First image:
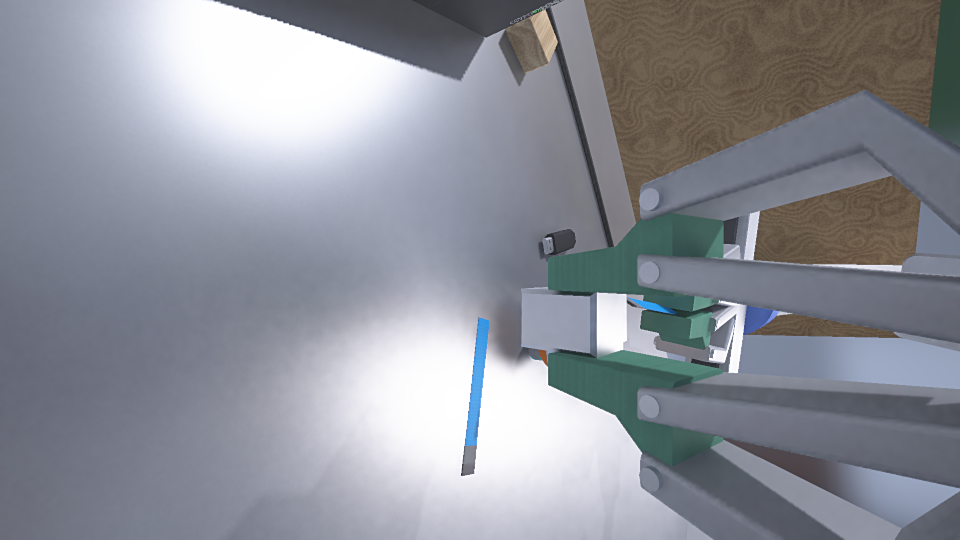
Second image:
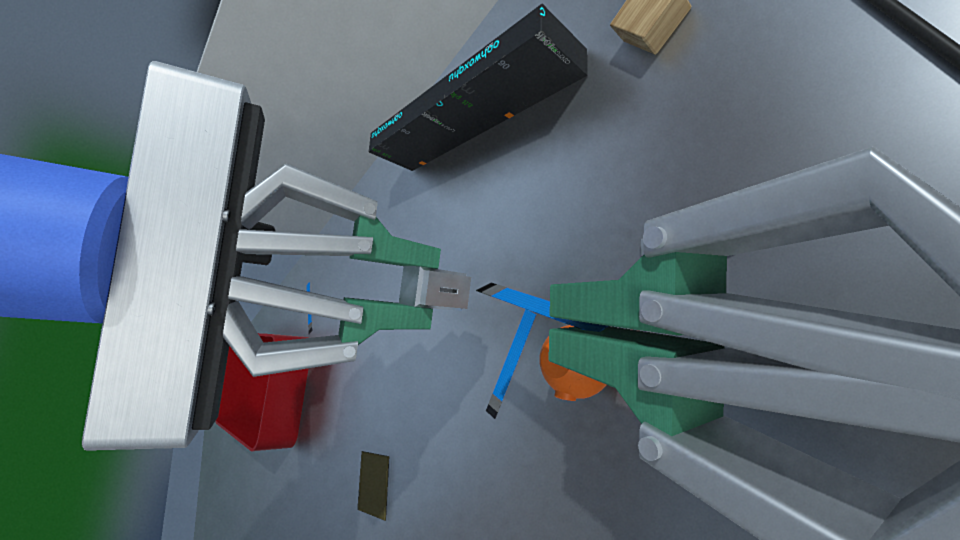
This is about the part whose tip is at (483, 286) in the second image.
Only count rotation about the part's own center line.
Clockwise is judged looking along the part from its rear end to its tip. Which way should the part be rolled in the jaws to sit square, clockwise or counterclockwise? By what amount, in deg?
clockwise, 23 degrees

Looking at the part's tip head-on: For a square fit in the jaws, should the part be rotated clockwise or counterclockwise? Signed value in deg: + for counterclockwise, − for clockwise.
23

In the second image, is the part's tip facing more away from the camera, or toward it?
away

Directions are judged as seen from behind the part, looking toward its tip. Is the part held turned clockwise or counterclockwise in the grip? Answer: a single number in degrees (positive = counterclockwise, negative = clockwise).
23
